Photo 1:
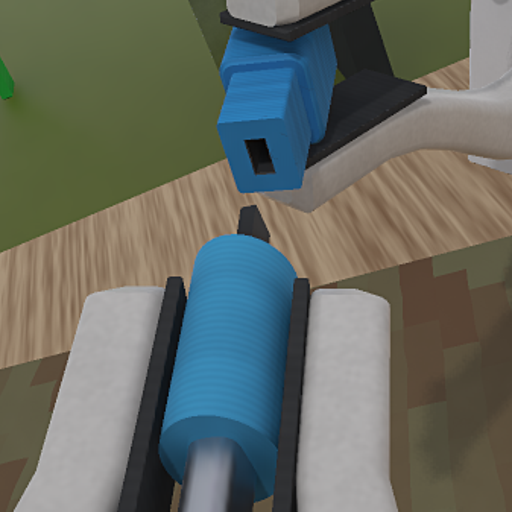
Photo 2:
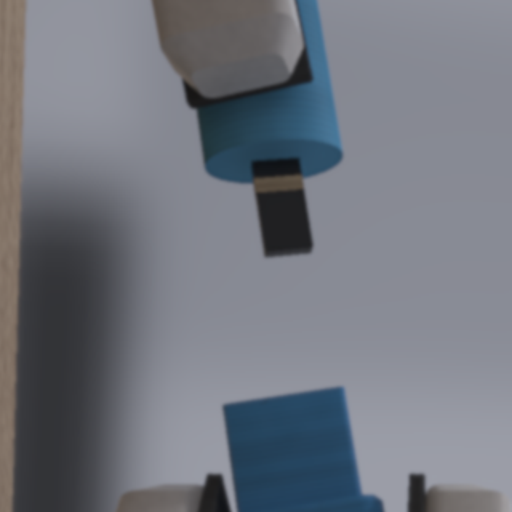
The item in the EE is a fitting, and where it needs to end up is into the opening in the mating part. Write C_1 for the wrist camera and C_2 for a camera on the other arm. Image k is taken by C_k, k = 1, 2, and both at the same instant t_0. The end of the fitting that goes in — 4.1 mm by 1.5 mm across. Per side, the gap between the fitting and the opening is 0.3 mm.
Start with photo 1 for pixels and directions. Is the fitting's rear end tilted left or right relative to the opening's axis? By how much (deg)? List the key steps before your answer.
Tip at (255, 220)
30 mm back along its center line: (218, 494)
If it were straight, that would be at (191, 497)
The difference has a component of 25.5 px right
At about 13.65 px/mm, that's 25.5 / 13.65 = 1.9 mm
Its rear end leans asin(1.9 / 30) = 4° that way, so its tip points left
So: 4 deg right
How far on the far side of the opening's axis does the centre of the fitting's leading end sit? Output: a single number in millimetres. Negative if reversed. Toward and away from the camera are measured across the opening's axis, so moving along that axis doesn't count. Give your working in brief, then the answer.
Photo 1: tip at (255, 220), opening at (260, 157)
Photo 2: tip at (289, 253), opening at (285, 405)
Let g be the gap along the axis, d the offset away from photo 1's camera, and s the offset to the right in photo 1
s ≈ 1.1 mm
In photo 1 it looks 6.0 mm out along the axis: 0.65 g + 0.76 d - 0.01 s = 6.0
In photo 2 it looks 12.7 mm out along the axis: 0.97 g - 0.1 d + 0.22 s = 12.7
Solving: g = 12.6 mm, d = -2.8 mm
So: -2.8
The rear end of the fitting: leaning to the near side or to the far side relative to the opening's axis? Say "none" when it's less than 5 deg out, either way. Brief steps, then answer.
If it were straight, the fitting would be seen about 44° from end-on
It's seen about 43° from end-on
Its rear end leans 44 - 43 = 1° to the near side, so its tip points to the far side
So: none
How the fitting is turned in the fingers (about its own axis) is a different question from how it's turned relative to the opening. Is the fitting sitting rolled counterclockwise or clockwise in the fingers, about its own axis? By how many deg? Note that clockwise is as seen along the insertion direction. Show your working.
Across its tip, its midline runs from (248, 221) to (263, 218)
Square in the fingers, that would run from (247, 220) to (263, 220)
So it's rolled about 15° counterclockwise
So: 15 deg counterclockwise
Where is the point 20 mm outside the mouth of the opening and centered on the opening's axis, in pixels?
(226, 294)
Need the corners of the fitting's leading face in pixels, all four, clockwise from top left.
(240, 206), (256, 203), (270, 233), (255, 236)
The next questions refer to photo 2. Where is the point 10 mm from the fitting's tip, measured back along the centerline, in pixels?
(271, 142)
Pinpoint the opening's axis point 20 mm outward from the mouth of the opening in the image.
(252, 187)
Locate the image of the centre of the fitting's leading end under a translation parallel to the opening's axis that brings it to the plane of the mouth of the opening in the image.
(311, 395)
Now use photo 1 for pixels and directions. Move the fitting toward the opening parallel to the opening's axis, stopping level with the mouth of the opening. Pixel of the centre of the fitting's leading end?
(274, 139)
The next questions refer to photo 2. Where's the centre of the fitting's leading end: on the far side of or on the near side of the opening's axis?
Near side
